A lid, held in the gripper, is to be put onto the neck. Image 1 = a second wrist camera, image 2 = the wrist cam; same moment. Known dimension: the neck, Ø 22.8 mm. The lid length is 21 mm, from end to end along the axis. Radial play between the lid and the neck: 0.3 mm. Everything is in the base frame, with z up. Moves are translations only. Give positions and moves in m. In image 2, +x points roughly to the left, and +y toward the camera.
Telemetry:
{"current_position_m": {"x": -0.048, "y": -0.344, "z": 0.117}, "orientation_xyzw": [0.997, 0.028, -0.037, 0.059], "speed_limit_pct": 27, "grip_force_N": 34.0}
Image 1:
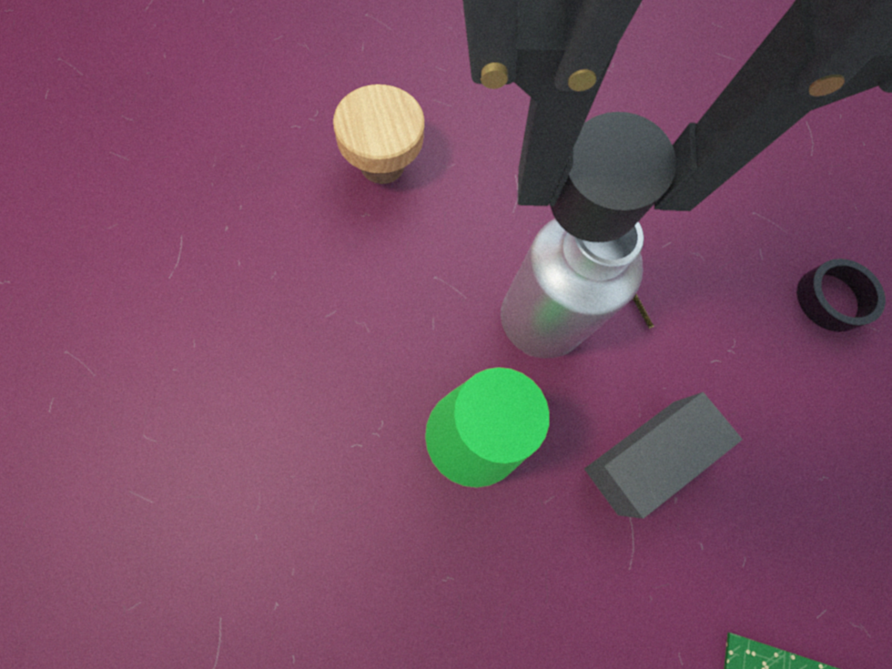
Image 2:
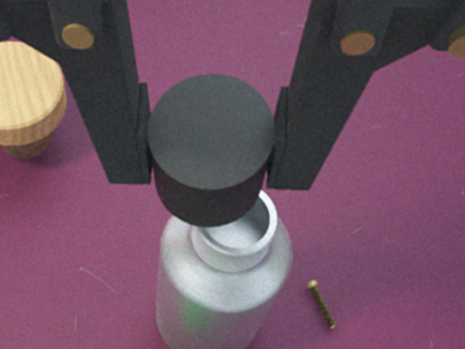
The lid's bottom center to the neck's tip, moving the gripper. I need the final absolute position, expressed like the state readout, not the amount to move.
{"x": -0.057, "y": -0.341, "z": 0.104}
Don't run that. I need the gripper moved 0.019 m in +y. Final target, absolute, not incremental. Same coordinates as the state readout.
{"x": -0.048, "y": -0.325, "z": 0.117}
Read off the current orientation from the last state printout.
[0.997, 0.028, -0.037, 0.059]
